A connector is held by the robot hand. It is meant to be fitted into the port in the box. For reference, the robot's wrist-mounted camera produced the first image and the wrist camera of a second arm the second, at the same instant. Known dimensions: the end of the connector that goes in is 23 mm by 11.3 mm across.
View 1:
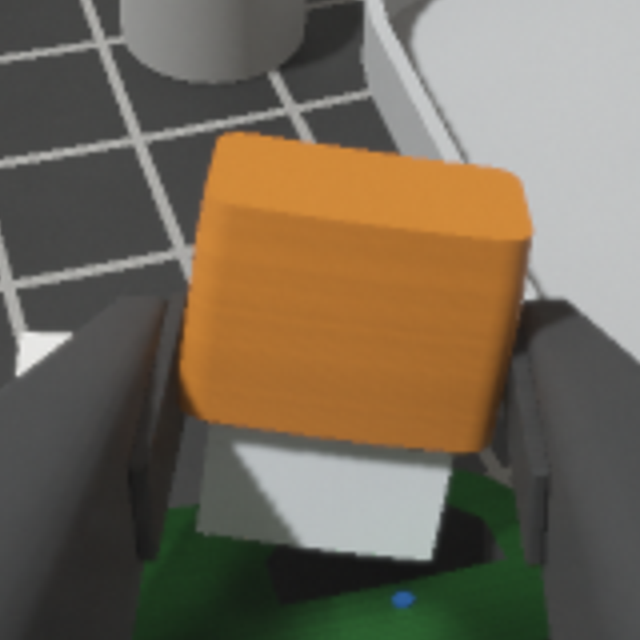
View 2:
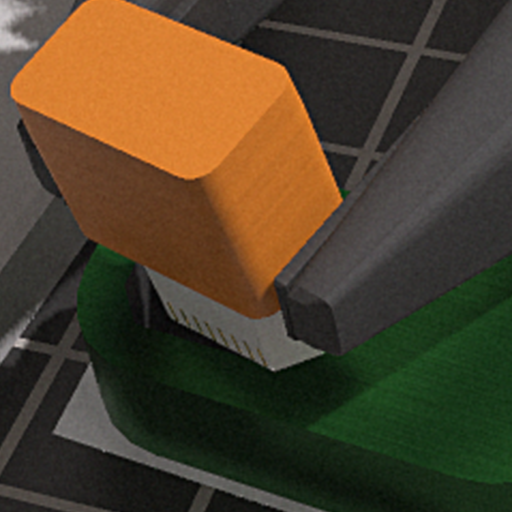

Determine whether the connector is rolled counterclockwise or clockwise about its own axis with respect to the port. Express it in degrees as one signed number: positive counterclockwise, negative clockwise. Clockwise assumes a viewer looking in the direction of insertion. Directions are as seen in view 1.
-15
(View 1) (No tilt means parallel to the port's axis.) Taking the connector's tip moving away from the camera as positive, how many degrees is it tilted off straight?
-3°
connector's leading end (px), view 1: [314, 516]
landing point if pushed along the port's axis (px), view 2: [257, 331]
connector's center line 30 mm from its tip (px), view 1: [355, 275]
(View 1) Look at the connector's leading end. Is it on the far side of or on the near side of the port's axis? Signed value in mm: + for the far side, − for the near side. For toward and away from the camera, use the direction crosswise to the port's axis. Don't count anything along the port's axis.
0.8
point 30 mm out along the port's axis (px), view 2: [185, 149]
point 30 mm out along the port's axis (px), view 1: [365, 321]
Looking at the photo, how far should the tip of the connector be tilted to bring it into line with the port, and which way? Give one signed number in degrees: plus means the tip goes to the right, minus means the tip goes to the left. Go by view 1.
11°
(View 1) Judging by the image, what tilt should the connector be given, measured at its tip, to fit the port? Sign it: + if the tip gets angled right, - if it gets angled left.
11°
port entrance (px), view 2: [217, 303]
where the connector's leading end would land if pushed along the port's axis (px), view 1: [317, 547]
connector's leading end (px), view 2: [253, 310]
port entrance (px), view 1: [379, 548]
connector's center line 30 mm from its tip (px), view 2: [173, 143]
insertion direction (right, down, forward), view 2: [0.21, 0.49, 0.85]
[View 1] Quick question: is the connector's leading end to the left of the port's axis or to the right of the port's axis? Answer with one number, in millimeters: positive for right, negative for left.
-6.3
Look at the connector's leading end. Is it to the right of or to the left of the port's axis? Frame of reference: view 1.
left
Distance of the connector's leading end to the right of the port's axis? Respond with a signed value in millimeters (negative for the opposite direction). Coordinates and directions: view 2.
3.9
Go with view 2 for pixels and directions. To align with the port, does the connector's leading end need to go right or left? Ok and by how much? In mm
left, 3.9 mm
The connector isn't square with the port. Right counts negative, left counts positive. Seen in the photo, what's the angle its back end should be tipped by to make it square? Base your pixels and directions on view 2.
-9°
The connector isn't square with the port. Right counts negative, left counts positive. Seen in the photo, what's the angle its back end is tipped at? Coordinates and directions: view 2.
9°
